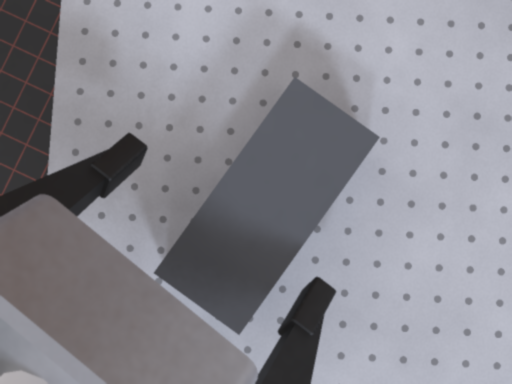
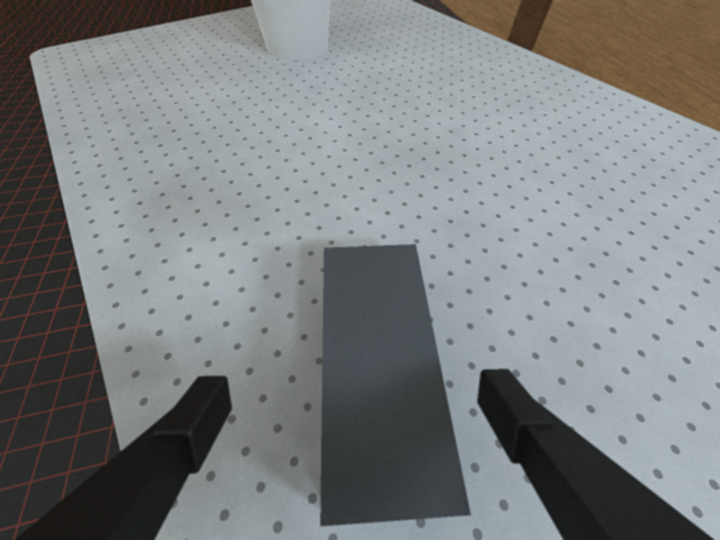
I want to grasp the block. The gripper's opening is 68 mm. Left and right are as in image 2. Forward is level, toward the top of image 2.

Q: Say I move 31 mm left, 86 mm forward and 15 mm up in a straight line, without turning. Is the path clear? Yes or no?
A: Yes
